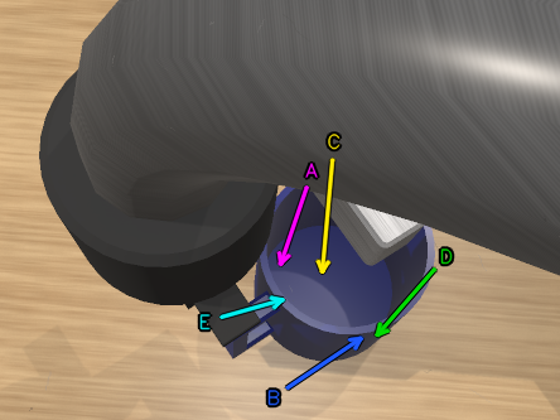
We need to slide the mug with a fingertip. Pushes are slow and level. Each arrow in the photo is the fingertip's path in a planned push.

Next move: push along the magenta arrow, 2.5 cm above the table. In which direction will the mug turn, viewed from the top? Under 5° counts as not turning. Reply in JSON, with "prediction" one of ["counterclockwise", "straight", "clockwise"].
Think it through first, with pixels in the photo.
The push goes from (306, 187) to (280, 263).
In the photo, it goes mostly down.
The center of mass is at (324, 280). Projected to the push's height, it's at (321, 287).
The push's line passes left of the center of mass.
Pushing down, left of the center of mass, turns it counterclockwise.
Answer: {"prediction": "counterclockwise"}
